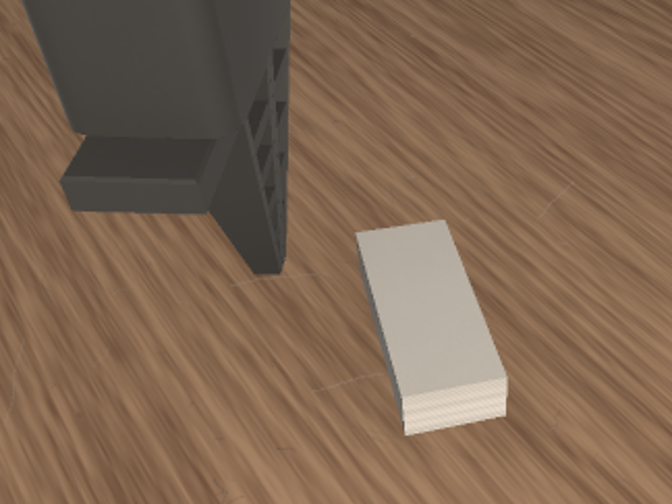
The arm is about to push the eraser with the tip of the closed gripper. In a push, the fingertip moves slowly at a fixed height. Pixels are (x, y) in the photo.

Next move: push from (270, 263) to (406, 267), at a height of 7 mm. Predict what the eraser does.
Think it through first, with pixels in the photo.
In the photo, it goes mostly right.
The center of mass is at (426, 319). Projected to the push's height, it's at (426, 313).
The push's line passes above the center of mass.
Pushing right, above the center of mass, turns it clockwise.
Answer: It slides, and turns clockwise by about 20° (seen from above).
